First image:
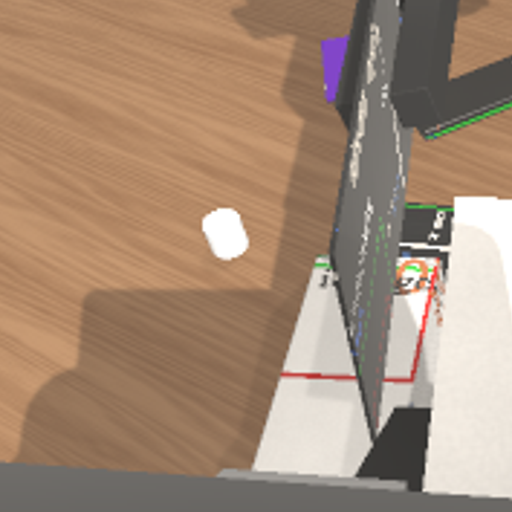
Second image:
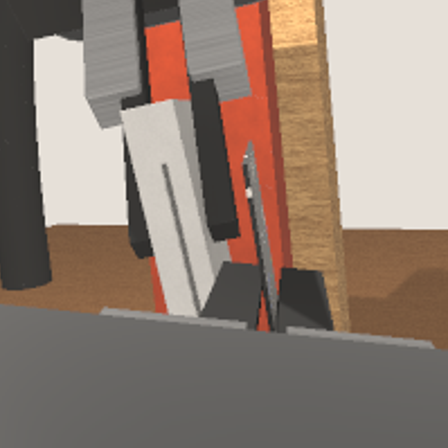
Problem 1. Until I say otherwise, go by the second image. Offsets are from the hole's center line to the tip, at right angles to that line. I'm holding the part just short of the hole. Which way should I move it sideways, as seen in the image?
Left.
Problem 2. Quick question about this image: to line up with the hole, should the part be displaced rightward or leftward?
It should be displaced leftward.
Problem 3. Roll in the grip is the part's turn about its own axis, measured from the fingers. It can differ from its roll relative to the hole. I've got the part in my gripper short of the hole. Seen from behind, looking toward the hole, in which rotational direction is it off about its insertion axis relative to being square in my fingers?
Counter-clockwise
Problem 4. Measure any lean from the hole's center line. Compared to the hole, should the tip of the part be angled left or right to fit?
Right.
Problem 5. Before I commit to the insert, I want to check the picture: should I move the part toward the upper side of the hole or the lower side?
Move it toward the lower side in the picture.
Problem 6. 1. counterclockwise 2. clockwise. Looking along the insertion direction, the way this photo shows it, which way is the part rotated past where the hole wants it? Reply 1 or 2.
2
